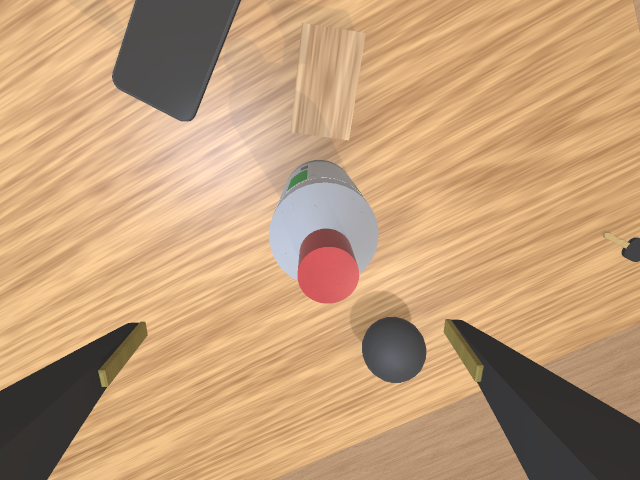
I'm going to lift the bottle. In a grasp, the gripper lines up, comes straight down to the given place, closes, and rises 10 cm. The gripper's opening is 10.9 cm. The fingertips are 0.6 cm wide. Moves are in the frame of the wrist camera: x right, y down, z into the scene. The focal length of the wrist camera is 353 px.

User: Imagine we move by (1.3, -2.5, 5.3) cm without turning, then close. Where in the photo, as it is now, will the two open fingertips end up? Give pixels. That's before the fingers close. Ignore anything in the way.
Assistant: (223, 254) and (433, 253)

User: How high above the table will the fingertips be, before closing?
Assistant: 16.4 cm

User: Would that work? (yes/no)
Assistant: yes
